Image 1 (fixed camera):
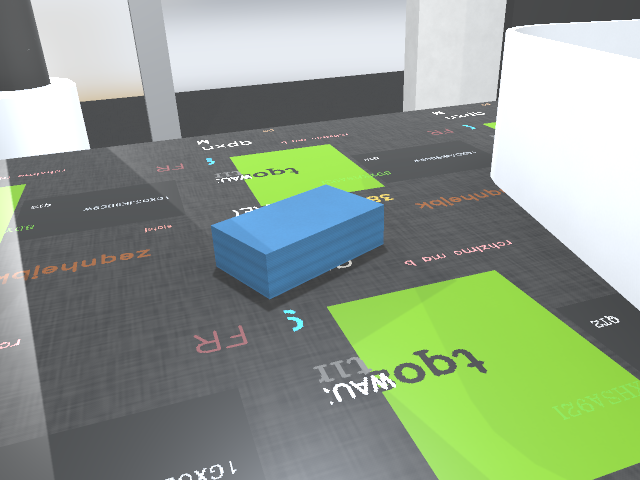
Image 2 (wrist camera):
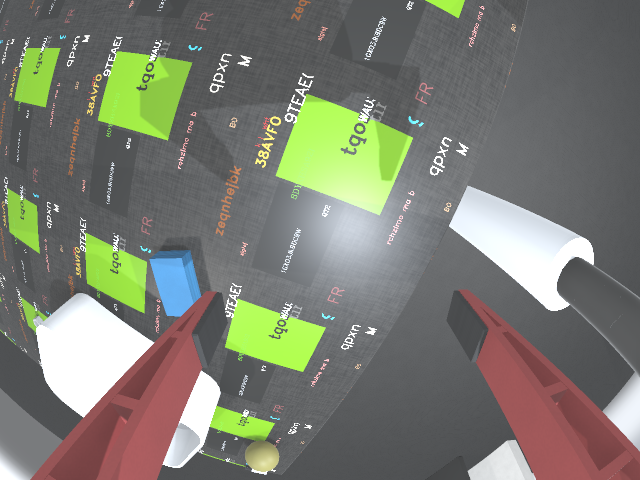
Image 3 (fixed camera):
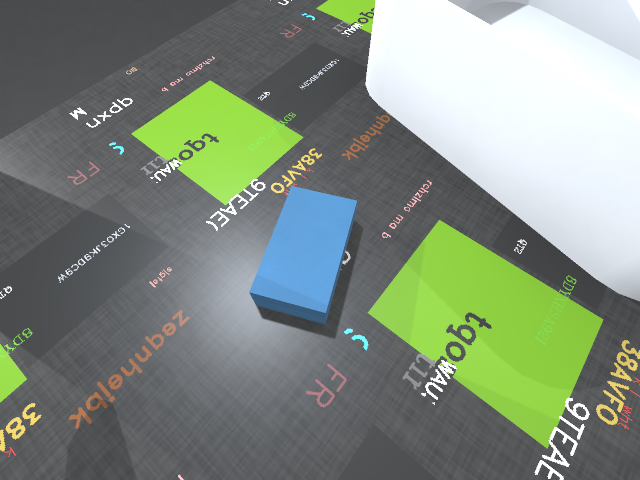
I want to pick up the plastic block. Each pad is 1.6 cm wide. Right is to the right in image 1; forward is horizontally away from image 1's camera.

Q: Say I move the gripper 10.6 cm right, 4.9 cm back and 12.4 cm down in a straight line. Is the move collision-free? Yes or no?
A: No
